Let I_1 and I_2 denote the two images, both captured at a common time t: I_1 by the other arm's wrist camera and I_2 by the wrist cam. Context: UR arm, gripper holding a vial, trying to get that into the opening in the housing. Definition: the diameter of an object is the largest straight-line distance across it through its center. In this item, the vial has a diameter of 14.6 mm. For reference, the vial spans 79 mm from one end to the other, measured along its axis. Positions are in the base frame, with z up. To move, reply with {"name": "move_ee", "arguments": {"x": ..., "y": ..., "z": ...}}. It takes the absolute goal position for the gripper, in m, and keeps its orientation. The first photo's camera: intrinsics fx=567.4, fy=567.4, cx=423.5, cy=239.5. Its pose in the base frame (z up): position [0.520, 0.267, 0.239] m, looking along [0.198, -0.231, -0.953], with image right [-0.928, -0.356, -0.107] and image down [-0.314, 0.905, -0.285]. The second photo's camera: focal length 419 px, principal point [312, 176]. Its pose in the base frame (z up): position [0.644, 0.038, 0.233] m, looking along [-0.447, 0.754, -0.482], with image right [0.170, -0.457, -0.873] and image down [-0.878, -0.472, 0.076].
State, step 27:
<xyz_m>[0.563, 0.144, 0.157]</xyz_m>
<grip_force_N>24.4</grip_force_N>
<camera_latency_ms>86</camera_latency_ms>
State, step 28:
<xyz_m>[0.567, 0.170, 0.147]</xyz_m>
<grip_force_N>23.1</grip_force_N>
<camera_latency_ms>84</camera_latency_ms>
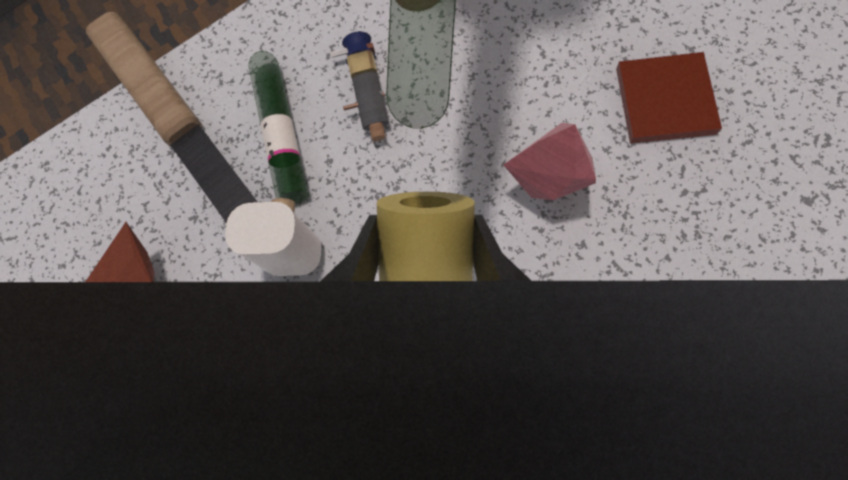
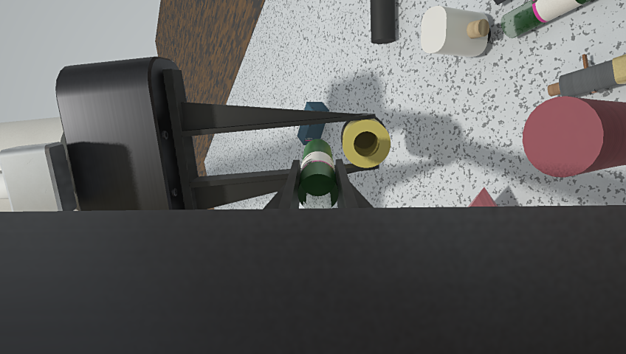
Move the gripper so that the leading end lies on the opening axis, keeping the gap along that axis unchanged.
{"name": "move_ee", "arguments": {"x": 0.573, "y": 0.156, "z": 0.124}}
